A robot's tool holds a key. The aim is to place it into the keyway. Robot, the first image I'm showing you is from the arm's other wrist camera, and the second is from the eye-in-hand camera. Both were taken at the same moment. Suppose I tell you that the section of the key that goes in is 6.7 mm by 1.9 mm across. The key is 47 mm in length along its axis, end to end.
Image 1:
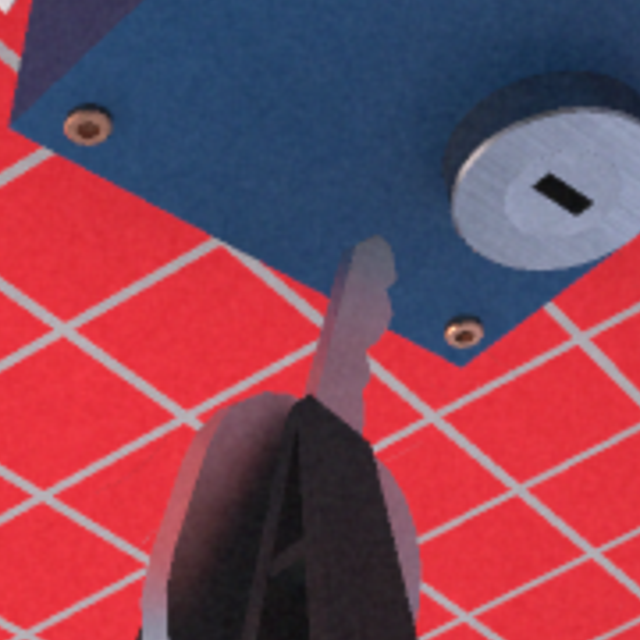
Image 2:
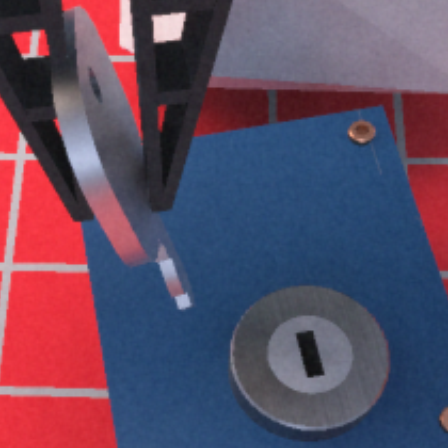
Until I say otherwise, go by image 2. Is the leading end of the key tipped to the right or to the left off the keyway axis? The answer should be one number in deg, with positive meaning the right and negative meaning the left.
17.5
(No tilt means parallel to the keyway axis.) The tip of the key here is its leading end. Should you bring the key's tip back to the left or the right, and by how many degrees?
The left, 17.5°
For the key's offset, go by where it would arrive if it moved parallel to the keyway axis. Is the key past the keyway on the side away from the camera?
Yes
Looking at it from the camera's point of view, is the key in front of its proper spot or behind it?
behind
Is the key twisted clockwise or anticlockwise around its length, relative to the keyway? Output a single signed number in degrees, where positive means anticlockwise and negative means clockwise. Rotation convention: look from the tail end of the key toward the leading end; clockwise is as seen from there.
-2.9
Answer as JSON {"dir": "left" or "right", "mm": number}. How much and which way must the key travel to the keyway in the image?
{"dir": "right", "mm": 19.5}
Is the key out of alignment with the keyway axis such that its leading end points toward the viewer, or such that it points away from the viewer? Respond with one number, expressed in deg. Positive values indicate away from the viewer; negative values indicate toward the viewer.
-4.3
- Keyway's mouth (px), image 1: [563, 194]
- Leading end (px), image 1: [377, 242]
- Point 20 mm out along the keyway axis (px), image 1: [612, 357]
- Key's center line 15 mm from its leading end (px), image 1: [345, 372]
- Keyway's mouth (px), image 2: [309, 353]
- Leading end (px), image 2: [188, 303]
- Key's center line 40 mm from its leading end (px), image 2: [90, 104]
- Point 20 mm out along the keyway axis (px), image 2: [334, 290]
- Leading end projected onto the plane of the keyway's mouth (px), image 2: [188, 305]
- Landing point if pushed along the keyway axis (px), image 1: [376, 238]
